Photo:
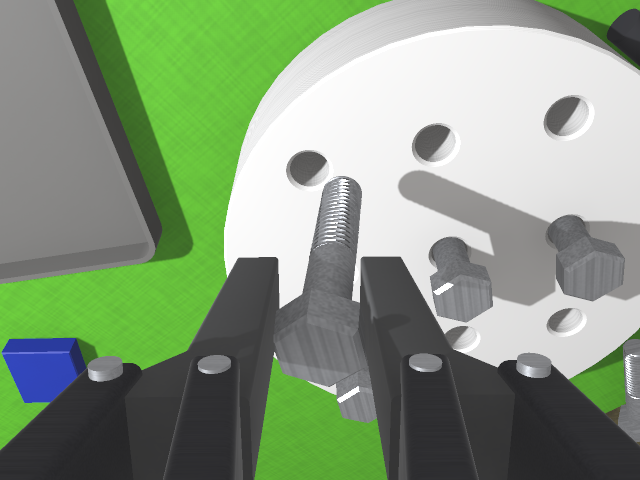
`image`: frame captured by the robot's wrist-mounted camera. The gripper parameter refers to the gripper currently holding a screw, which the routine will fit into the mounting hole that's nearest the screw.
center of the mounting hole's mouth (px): [309, 171]
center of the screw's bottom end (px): [342, 192]
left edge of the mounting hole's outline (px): [289, 171]
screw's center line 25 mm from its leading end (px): [335, 242]
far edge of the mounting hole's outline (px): [310, 188]
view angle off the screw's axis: 31°
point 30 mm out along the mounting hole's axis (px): [308, 221]
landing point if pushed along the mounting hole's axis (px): [340, 156]
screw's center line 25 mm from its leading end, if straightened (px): [345, 241]
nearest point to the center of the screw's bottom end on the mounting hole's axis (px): [309, 207]

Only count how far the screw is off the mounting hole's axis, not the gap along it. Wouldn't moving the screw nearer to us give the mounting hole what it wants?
No

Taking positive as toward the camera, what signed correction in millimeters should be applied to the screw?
-5.0 mm

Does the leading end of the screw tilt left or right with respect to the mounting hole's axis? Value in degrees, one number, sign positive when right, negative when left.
6

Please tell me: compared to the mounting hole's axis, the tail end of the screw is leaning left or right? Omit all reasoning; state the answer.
left
